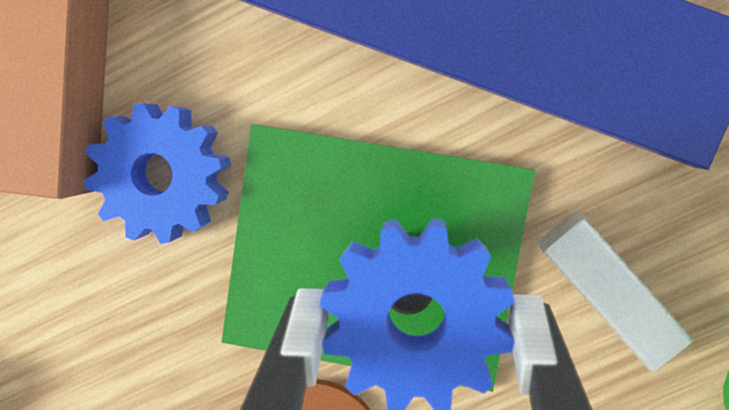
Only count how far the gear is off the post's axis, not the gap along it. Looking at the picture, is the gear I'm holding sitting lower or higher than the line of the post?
lower

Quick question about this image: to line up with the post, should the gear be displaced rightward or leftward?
It should be displaced leftward.

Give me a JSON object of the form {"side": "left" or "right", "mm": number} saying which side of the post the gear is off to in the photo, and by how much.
{"side": "right", "mm": 2.2}

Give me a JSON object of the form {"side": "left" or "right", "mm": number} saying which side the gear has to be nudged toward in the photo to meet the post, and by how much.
{"side": "left", "mm": 2.2}
